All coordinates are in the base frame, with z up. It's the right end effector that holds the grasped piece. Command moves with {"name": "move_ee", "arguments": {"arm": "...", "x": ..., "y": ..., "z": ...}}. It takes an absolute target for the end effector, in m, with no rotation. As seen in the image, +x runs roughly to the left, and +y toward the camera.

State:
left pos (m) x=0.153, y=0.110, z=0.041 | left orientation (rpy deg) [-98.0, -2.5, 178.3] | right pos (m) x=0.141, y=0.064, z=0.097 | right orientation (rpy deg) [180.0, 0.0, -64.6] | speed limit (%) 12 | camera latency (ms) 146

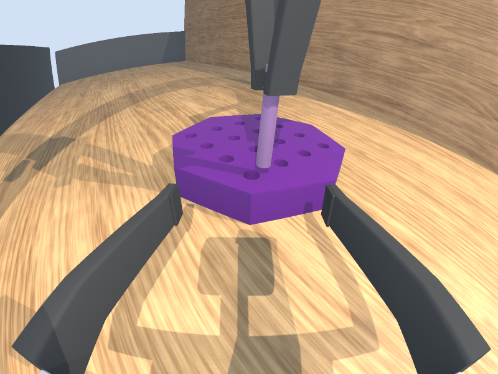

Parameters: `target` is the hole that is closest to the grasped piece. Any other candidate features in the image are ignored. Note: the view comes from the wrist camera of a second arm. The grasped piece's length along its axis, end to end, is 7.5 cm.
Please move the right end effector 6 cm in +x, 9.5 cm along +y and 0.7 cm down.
{"name": "move_ee", "arguments": {"arm": "right", "x": 0.201, "y": 0.159, "z": 0.090}}
